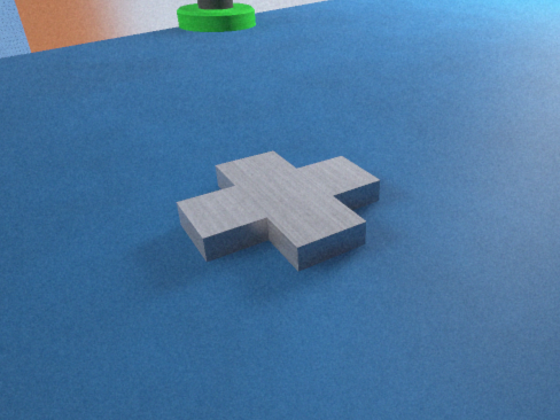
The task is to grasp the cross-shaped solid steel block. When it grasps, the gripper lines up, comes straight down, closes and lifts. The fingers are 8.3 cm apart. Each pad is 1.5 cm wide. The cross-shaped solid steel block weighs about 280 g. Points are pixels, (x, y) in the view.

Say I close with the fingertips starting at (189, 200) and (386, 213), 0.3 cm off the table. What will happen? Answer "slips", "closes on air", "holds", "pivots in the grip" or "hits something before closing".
holds
